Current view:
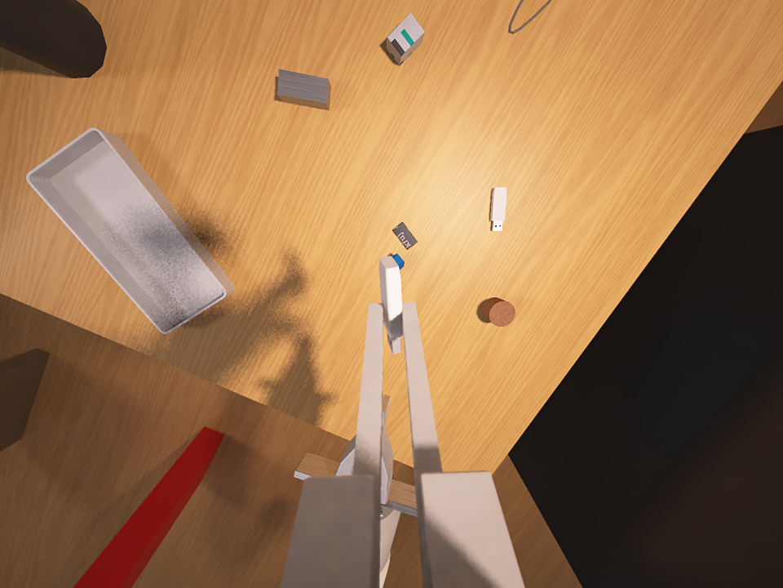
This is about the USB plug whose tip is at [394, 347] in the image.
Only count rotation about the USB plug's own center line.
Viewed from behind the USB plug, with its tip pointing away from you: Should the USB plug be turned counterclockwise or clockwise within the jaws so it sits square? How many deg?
Clockwise, 14 deg

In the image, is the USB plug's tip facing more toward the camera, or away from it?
Away

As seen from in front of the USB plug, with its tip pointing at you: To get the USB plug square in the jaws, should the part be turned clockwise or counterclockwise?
Counterclockwise
